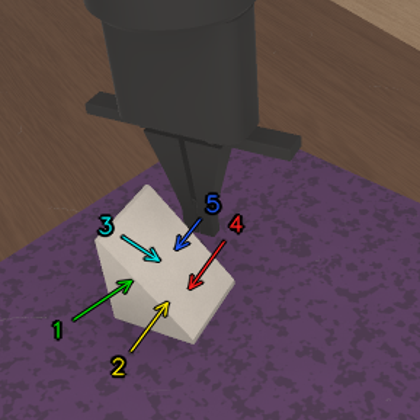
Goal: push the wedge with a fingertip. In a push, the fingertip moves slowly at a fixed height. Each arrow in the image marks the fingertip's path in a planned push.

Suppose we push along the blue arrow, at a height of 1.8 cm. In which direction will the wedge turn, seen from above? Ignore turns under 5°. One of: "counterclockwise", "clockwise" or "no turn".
no turn
